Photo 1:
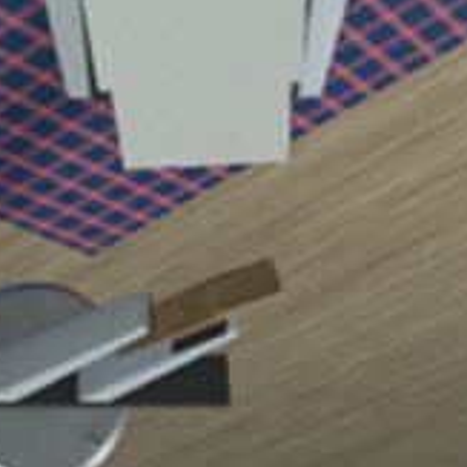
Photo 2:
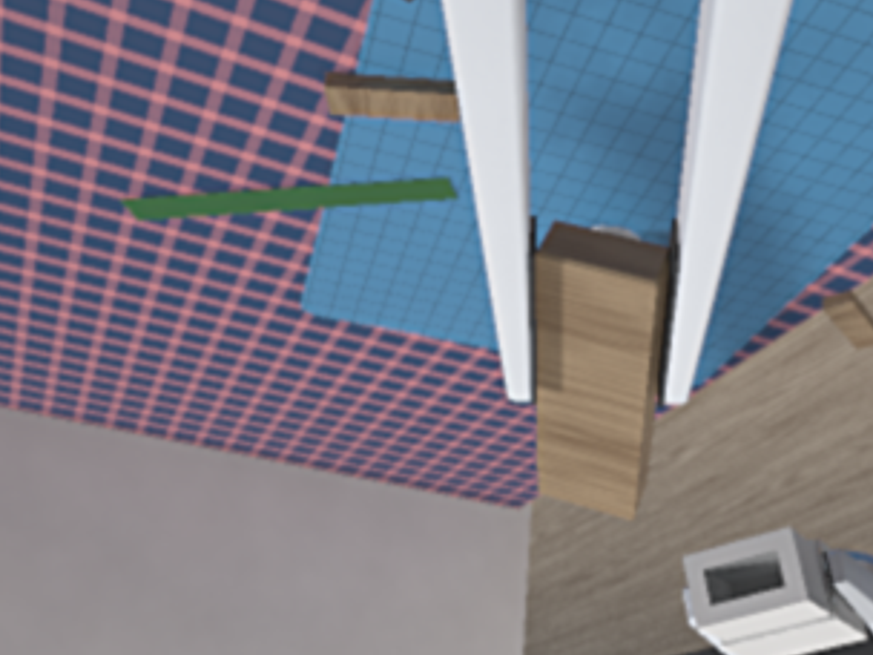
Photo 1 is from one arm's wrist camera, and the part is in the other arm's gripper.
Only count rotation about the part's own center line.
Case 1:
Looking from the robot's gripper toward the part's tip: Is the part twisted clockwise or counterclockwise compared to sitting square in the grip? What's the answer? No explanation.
Clockwise
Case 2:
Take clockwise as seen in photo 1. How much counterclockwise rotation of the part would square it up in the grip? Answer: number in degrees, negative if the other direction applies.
-18
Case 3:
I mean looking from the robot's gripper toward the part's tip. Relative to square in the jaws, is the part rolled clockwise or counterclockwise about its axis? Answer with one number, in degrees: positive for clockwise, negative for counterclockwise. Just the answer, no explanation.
18
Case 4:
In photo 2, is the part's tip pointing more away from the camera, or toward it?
Away
